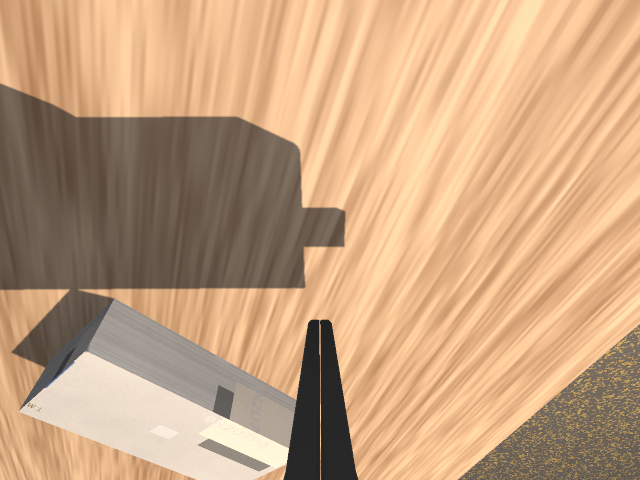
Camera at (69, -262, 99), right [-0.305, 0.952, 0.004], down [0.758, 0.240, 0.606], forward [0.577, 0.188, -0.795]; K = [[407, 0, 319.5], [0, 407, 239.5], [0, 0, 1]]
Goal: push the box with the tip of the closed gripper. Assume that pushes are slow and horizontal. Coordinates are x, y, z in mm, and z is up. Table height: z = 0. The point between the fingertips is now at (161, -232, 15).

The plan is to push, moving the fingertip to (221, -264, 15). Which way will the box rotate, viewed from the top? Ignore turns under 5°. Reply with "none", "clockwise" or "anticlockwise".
none
